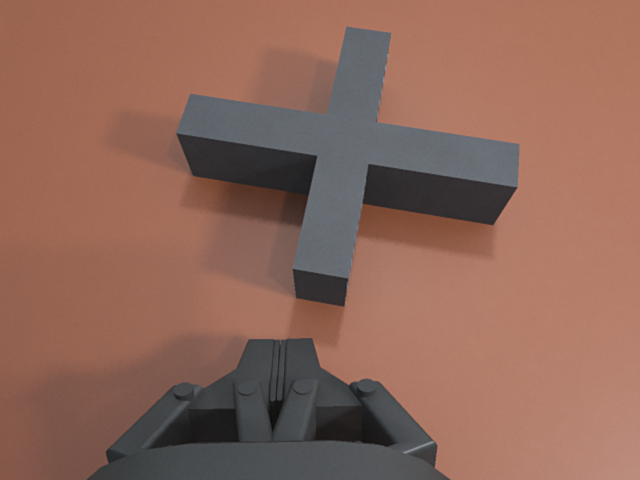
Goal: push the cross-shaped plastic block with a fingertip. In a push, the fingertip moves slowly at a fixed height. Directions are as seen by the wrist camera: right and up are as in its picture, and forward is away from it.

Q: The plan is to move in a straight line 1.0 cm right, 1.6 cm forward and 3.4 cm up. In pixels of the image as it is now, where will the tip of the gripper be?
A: (317, 239)

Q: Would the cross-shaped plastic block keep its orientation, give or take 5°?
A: Yes.
